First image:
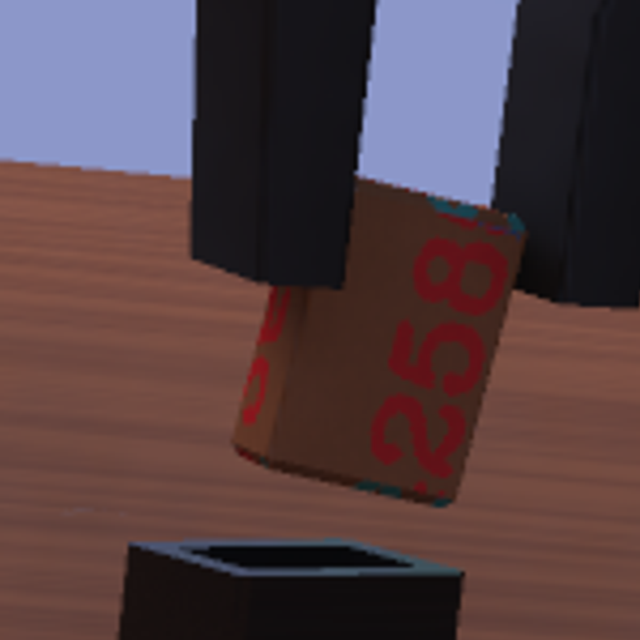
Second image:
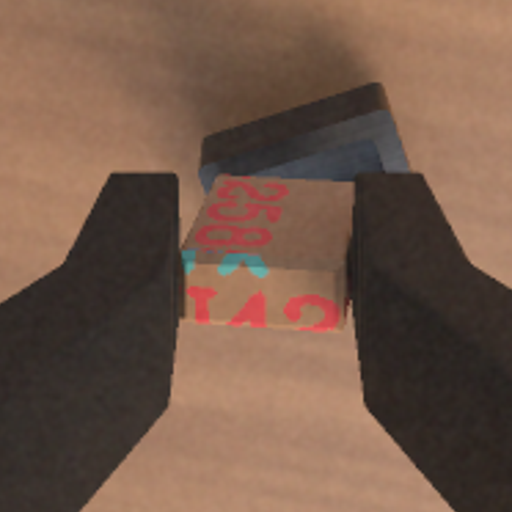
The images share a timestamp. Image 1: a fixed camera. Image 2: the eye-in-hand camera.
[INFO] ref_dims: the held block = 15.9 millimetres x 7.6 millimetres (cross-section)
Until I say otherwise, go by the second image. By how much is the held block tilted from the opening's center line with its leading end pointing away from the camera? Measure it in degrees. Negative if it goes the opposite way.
1
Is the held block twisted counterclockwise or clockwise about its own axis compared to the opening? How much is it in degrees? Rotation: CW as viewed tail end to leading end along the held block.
Clockwise, 19 deg
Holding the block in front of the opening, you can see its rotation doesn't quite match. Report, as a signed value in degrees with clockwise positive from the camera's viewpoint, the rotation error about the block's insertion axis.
+19 degrees
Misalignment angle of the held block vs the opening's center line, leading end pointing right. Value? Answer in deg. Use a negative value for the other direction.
9
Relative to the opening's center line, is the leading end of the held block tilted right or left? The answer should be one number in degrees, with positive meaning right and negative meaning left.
9
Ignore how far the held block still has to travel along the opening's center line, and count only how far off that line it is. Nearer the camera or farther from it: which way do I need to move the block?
Farther from it.
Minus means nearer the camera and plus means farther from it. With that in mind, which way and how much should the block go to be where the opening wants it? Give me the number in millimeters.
+1 mm
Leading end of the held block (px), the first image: (340, 482)
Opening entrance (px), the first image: (297, 557)
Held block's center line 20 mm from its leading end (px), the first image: (411, 216)
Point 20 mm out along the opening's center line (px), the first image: (329, 287)
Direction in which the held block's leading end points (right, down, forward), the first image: [-0.25, 0.94, 0.22]
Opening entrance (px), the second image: (311, 194)
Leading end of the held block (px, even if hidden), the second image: (290, 208)
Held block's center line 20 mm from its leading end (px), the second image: (262, 287)
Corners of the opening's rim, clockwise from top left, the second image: (225, 182), (373, 135), (396, 205), (251, 250)
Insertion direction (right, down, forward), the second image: [0.00, -0.37, 0.93]
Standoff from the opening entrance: 6 mm
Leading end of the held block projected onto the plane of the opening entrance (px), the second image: (289, 188)
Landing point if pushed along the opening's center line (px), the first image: (331, 560)
